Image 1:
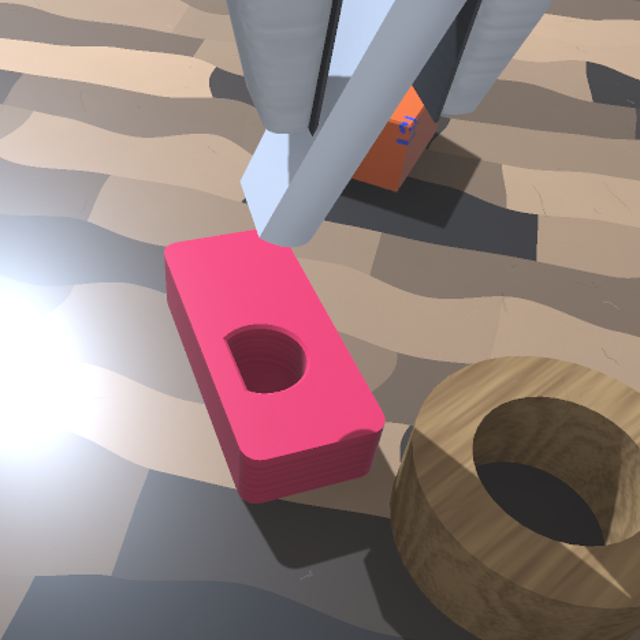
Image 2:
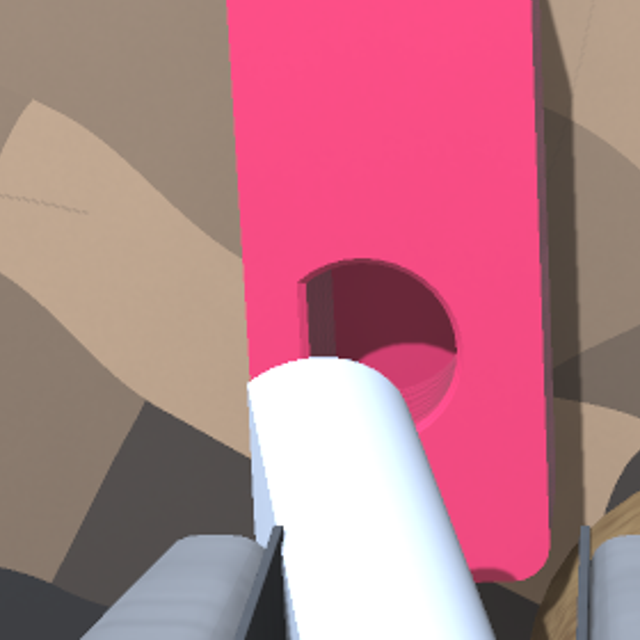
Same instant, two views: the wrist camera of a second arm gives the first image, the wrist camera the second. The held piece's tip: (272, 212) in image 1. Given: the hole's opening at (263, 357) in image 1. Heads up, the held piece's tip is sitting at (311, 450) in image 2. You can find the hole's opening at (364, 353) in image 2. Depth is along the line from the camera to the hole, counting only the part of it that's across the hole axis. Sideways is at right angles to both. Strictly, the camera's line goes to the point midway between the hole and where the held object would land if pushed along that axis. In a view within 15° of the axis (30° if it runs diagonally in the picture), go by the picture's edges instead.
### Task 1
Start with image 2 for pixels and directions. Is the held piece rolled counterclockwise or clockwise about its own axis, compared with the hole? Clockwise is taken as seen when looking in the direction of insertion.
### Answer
Clockwise

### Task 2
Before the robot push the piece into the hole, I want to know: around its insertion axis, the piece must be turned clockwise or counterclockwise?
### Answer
Counterclockwise

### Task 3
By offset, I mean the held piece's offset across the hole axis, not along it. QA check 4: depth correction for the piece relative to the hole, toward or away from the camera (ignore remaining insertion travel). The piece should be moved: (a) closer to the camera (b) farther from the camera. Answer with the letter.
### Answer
b

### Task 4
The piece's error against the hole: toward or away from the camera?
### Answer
Toward

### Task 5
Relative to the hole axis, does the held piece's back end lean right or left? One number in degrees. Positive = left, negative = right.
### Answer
-21

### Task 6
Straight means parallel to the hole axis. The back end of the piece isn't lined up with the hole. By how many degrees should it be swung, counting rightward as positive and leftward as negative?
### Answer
-21°
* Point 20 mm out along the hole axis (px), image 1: (268, 283)
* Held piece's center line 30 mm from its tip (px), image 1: (358, 62)
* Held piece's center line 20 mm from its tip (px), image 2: (352, 609)
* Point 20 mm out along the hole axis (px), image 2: (327, 433)
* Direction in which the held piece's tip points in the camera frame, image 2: [-0.32, -0.30, 0.90]
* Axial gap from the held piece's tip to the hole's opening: 0.0329 m
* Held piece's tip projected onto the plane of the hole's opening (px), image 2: (375, 315)
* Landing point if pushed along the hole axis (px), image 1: (262, 343)

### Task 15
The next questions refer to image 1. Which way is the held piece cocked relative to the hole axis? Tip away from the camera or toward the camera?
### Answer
Away

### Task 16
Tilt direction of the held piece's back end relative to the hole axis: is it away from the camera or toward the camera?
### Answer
Toward

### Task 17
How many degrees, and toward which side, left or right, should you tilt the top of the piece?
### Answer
21 degrees, left

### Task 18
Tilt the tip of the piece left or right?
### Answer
Right
